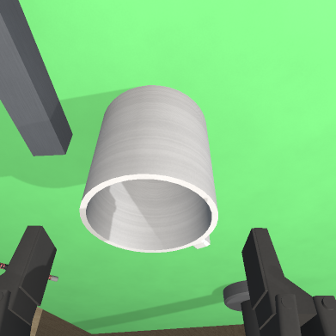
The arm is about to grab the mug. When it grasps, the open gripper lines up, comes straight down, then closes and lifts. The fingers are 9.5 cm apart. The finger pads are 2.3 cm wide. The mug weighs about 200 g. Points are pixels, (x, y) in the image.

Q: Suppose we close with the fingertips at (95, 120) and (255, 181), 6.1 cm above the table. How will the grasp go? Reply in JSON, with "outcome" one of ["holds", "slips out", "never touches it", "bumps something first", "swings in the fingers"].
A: {"outcome": "slips out"}
